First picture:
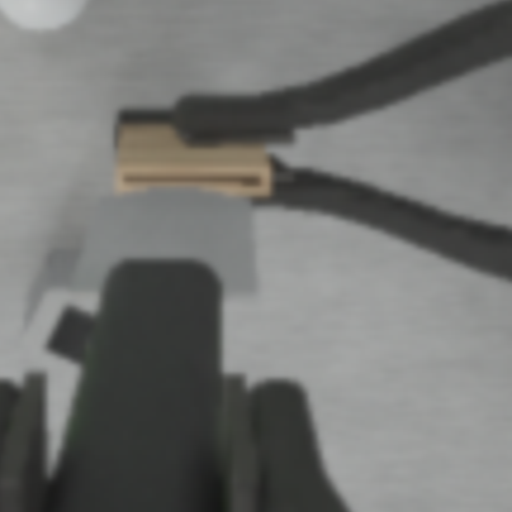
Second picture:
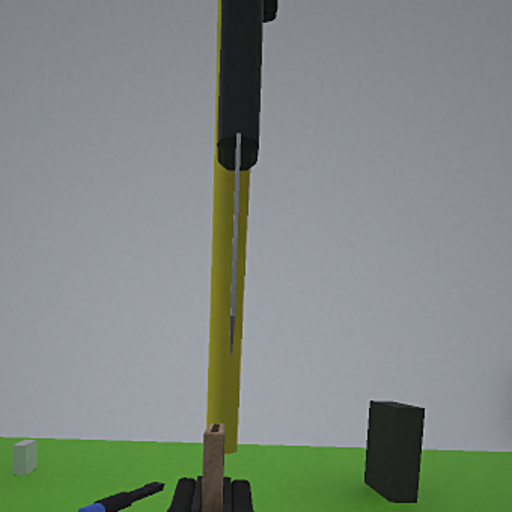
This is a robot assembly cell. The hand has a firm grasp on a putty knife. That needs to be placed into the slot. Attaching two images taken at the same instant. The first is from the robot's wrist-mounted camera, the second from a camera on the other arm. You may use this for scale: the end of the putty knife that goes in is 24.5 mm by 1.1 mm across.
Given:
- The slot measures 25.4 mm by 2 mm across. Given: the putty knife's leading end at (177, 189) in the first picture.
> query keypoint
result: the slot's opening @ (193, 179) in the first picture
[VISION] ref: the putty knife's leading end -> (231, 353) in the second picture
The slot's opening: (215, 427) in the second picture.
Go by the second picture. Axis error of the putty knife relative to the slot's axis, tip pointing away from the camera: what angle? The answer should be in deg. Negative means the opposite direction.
-2
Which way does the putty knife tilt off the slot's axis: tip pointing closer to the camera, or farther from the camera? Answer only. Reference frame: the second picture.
Closer
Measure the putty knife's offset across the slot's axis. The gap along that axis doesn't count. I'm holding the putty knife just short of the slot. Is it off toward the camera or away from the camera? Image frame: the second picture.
It's off away from the camera.
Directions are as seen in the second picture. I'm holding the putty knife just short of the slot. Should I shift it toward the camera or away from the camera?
I should shift it toward the camera.
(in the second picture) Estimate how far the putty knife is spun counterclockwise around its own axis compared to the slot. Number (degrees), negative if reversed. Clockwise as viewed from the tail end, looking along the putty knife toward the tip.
0
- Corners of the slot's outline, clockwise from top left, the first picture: (124, 173), (262, 174), (262, 185), (124, 184)
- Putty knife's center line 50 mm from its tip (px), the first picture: (165, 284)
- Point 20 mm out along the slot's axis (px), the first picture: (194, 208)
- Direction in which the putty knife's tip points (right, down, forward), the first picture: [0.03, -0.21, 0.98]
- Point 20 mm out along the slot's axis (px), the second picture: (217, 356)
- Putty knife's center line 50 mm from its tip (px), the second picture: (236, 177)
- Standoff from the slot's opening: 21.2 mm
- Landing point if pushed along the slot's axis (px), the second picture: (228, 427)
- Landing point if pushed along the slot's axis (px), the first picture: (177, 159)
